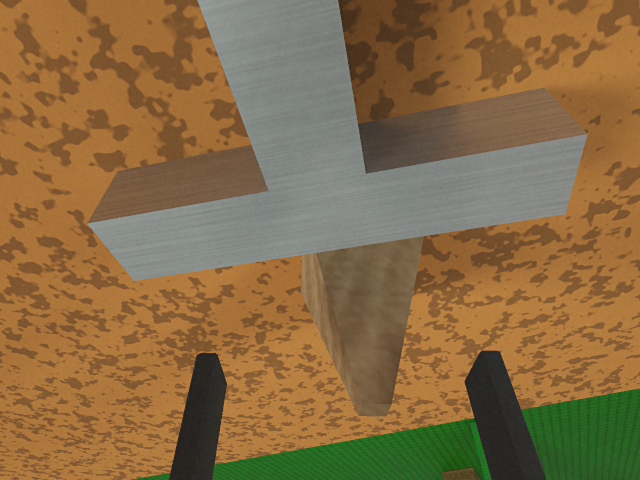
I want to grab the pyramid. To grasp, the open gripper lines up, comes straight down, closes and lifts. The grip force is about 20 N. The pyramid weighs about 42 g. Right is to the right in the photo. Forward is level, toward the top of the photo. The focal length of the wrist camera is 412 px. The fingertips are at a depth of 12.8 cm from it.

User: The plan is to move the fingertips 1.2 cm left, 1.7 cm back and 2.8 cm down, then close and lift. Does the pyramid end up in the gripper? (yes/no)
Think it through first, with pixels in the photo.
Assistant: Open fingertips: [211, 323] and [409, 321]
Their height above the table: 3.3 cm
Way in: clear.
The fingers overlap it by 3.5 cm from their tips.
Width at the pads: 2.9 cm
Once gripped, the pads press on it about 15° from head-on.
Weight: about 42 g
Center of mass: [362, 295], 0.0 cm horizontally from the middle of where it's gripped
The pads can hold that.
Answer: yes
